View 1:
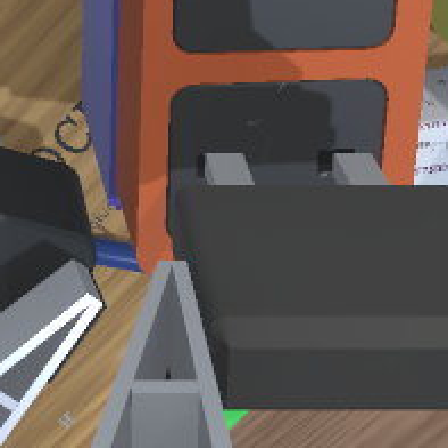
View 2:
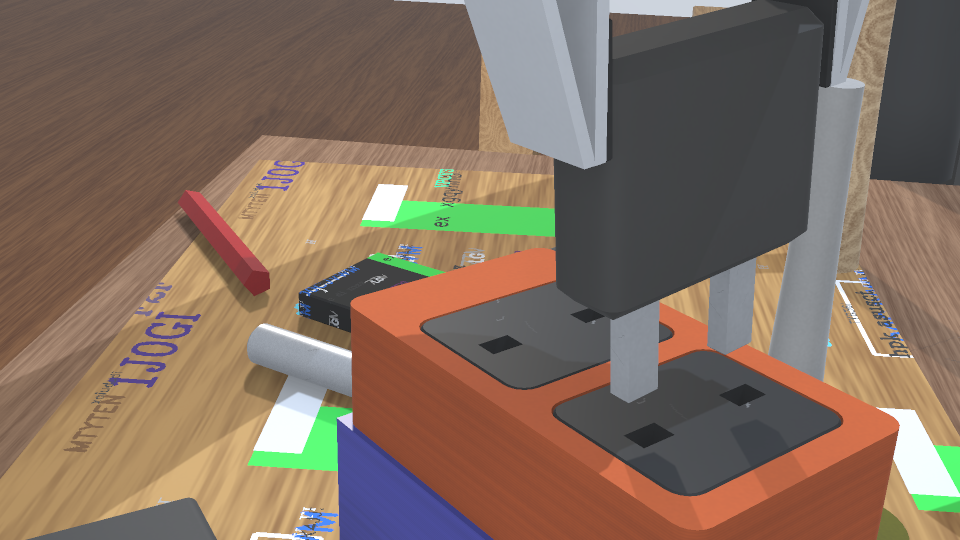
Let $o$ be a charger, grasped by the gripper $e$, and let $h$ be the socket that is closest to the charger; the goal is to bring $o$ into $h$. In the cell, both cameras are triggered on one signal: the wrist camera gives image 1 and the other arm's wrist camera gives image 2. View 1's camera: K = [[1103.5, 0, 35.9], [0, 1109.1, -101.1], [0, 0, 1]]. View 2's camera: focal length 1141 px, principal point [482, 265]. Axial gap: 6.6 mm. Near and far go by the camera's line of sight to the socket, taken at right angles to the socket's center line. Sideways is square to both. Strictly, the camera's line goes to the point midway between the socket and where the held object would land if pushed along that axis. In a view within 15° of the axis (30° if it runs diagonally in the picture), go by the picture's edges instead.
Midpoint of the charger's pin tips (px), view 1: [286, 162]
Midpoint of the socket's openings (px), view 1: [275, 162]
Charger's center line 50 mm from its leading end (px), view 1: [372, 348]
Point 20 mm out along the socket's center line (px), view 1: [311, 224]
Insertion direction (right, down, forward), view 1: [-0.08, -0.27, 0.96]
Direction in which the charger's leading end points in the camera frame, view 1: [0.00, -0.25, 0.97]
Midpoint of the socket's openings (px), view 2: [697, 414]
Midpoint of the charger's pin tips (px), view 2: [683, 369]
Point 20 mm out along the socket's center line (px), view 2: [710, 302]
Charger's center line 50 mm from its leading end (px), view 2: [693, 65]
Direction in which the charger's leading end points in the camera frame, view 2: [0.05, 0.90, 0.43]
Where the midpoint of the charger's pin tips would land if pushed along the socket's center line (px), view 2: [679, 404]
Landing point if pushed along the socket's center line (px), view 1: [275, 143]
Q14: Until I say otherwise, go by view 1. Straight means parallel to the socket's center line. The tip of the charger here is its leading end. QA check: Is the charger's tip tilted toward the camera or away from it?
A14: The tip is tilted 3° away from the camera.
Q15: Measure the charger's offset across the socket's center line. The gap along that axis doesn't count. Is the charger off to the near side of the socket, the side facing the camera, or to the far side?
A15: near
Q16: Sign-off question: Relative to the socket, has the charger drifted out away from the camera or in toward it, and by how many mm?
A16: In toward the camera, 3.4 mm
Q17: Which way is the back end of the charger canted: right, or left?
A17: It's canted left.
